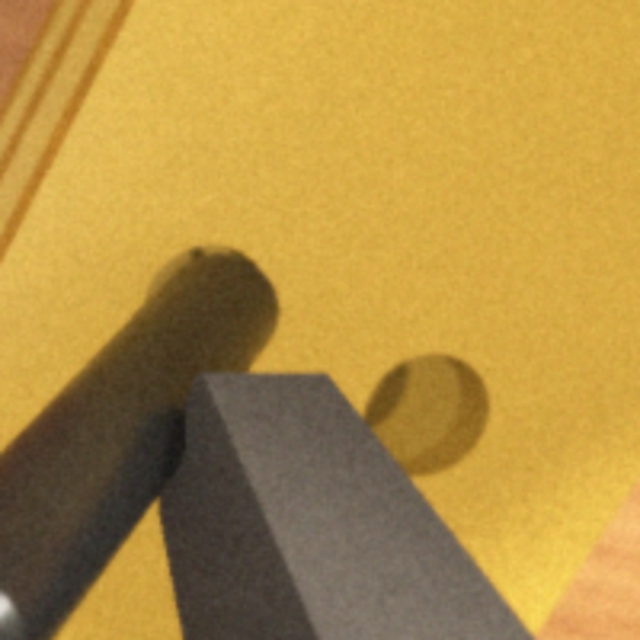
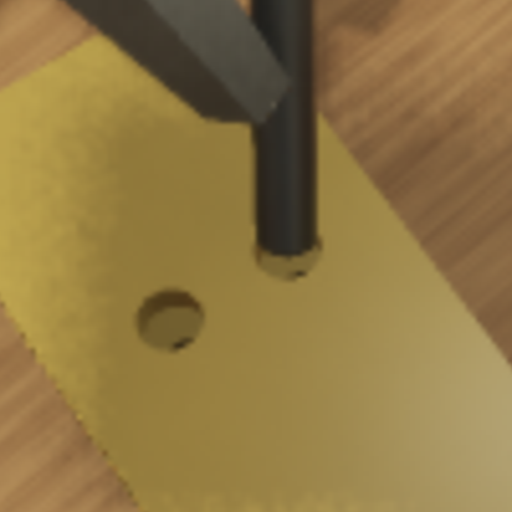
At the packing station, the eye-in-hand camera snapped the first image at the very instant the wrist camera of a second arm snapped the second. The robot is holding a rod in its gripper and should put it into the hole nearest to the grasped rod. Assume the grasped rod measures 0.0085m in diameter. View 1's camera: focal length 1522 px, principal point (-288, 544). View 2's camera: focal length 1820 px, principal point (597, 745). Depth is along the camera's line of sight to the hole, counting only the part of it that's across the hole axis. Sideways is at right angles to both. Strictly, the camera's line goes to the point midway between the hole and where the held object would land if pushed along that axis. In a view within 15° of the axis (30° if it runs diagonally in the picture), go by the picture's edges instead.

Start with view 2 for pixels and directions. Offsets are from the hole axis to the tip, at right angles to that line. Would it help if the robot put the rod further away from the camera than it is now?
Yes
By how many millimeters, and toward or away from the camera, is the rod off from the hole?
0.7 mm toward the camera.
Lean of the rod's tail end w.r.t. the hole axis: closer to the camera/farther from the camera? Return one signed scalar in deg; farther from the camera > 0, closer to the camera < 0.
30
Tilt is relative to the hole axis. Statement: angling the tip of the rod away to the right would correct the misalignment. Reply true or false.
true
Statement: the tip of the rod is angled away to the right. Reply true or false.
false
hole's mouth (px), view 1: (206, 309)
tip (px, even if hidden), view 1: (221, 306)
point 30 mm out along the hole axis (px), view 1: (373, 388)
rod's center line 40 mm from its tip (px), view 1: (29, 536)
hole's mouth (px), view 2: (287, 249)
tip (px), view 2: (286, 245)
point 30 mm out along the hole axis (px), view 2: (247, 120)
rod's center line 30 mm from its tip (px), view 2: (282, 29)
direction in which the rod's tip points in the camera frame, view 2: [-0.10, 0.74, 0.67]
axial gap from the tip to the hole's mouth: 2.0 mm
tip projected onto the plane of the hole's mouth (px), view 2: (288, 253)
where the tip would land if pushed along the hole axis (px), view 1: (213, 302)
